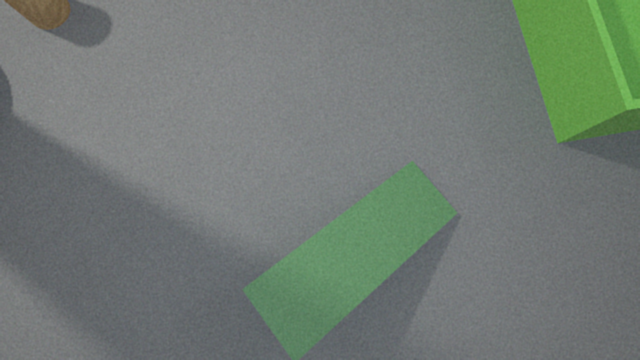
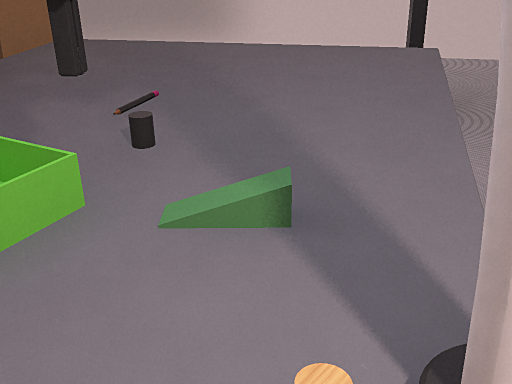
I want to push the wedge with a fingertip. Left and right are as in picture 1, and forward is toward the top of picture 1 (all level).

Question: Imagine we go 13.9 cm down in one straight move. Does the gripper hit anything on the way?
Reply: Yes.
